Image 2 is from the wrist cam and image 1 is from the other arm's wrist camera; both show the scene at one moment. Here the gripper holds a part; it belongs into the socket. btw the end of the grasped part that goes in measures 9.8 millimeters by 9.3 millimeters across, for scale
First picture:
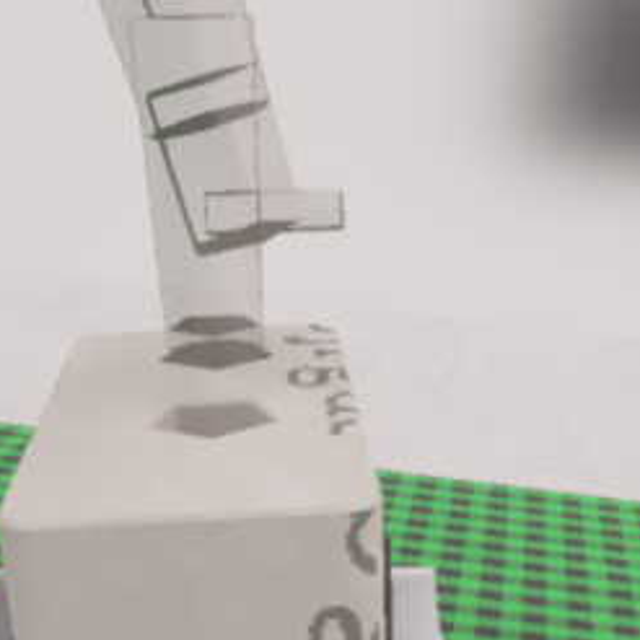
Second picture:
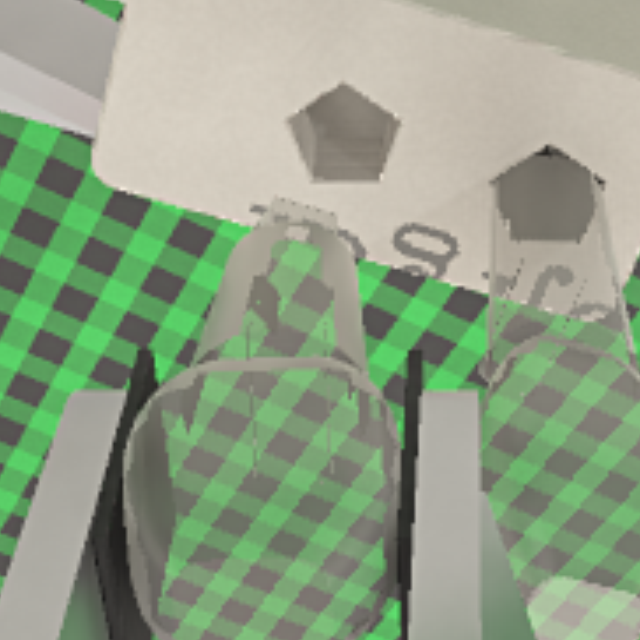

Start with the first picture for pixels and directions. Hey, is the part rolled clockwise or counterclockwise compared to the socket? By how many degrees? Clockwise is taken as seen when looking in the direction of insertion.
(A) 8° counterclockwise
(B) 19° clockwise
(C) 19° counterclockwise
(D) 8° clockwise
C
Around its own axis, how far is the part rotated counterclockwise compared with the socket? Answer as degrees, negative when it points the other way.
+19
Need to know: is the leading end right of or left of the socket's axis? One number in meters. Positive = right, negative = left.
+0.0039
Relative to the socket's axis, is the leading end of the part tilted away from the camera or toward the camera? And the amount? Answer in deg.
1° away
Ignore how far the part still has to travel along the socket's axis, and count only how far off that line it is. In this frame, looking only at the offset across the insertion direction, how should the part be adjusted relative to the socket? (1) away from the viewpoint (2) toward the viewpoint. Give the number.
1
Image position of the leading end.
(245, 236)
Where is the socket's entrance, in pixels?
(212, 416)
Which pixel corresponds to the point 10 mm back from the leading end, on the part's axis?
(207, 112)
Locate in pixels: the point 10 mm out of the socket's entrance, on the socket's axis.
(204, 305)
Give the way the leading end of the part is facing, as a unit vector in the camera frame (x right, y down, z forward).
[0.26, 0.84, 0.47]
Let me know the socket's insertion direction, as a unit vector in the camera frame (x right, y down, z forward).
[0.02, 0.90, 0.44]
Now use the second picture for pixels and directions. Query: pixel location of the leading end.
(295, 244)
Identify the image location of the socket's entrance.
(344, 138)
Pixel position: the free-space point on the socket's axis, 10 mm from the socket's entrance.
(339, 186)
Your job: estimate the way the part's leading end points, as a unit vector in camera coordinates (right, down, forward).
[-0.06, -0.40, 0.91]
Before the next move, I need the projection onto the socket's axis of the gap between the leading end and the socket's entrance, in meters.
0.0162
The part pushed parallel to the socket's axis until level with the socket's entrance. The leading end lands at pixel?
(305, 163)
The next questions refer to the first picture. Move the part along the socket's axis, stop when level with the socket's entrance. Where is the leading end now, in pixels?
(257, 424)
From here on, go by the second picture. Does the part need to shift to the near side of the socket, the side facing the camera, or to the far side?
near
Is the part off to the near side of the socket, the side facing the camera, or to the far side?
far
